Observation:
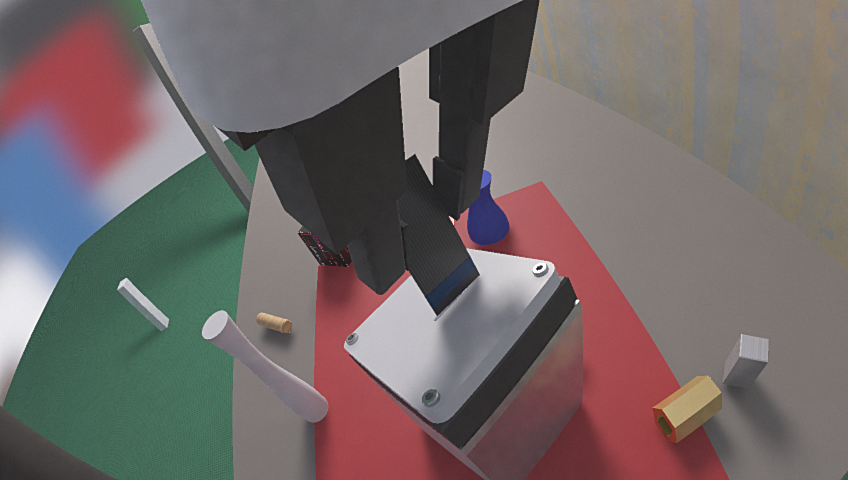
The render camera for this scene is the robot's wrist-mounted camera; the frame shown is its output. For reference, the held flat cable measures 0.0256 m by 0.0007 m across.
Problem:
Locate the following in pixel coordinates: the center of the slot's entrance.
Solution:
[456, 297]

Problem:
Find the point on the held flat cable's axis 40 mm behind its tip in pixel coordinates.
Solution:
[411, 211]

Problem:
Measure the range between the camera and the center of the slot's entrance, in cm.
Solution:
15.8 cm

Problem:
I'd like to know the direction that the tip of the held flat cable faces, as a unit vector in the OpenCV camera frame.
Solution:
[0.46, 0.80, 0.39]

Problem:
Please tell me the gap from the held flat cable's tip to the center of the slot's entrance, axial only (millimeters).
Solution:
1.2 mm

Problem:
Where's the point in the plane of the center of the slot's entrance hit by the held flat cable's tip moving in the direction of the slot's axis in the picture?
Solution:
[460, 296]

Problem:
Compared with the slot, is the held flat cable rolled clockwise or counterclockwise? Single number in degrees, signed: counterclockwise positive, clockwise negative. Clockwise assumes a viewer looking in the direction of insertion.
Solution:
+0.1

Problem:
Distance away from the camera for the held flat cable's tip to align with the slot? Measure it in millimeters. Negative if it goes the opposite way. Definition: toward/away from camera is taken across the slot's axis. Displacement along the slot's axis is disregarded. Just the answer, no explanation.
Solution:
+1.2

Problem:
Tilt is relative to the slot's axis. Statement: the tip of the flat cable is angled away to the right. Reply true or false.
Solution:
false

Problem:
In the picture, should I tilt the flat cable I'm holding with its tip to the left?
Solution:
No

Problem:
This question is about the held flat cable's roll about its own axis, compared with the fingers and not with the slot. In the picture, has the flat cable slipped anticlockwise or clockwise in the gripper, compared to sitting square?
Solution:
clockwise

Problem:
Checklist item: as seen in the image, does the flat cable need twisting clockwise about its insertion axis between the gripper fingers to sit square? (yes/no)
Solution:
No
